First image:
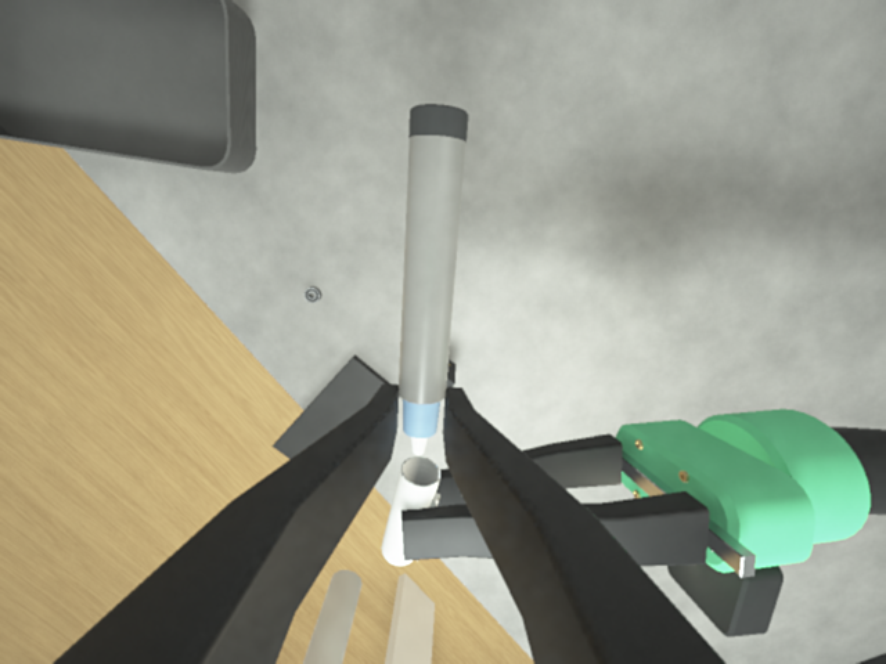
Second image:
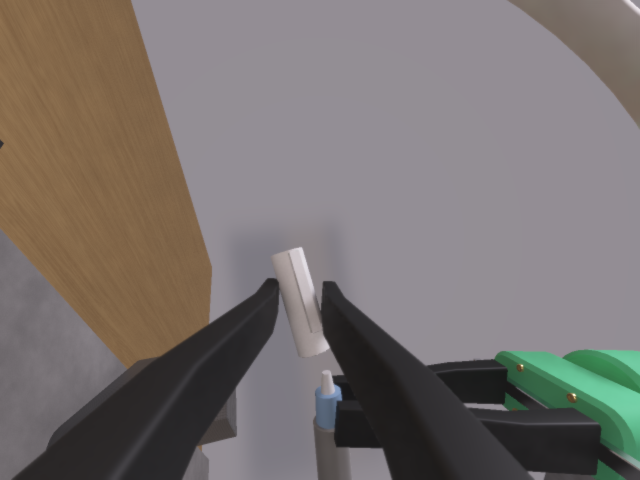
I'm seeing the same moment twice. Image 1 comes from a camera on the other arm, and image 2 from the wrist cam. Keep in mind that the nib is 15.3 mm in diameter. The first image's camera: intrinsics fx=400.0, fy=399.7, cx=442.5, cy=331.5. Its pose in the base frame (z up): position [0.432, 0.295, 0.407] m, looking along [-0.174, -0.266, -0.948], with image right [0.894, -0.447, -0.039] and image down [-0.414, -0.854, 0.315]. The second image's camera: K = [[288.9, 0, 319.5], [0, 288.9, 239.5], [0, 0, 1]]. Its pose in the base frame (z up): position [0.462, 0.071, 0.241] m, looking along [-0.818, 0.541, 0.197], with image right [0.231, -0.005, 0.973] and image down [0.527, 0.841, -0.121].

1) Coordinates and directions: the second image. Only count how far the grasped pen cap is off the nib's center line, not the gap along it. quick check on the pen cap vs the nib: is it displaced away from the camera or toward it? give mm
toward the camera, 2.2 mm
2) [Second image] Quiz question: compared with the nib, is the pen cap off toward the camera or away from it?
Toward it
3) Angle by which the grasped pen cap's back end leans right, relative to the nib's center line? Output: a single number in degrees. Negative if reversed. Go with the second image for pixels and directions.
-12
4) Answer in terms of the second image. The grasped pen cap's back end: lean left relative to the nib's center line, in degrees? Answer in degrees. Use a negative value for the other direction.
+12
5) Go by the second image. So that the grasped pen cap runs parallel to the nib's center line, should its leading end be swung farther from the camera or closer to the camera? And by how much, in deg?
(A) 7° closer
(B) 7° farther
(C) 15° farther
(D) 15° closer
B
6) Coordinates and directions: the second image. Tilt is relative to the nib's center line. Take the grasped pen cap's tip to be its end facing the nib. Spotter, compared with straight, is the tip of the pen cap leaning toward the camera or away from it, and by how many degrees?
Toward the camera, 7°
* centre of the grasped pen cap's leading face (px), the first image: (420, 470)
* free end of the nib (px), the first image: (418, 451)
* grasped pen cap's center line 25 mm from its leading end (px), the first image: (410, 509)
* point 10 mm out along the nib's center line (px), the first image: (417, 472)
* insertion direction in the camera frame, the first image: [0.07, -0.96, -0.29]
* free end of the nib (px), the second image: (326, 372)
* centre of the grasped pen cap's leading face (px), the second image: (314, 350)
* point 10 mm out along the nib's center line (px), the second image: (324, 353)
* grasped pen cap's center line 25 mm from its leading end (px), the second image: (301, 304)
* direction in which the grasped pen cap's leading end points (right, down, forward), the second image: [0.29, 0.96, -0.08]
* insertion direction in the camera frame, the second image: [0.08, 1.00, 0.04]
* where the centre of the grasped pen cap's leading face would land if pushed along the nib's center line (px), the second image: (316, 375)
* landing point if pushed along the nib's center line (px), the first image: (422, 444)
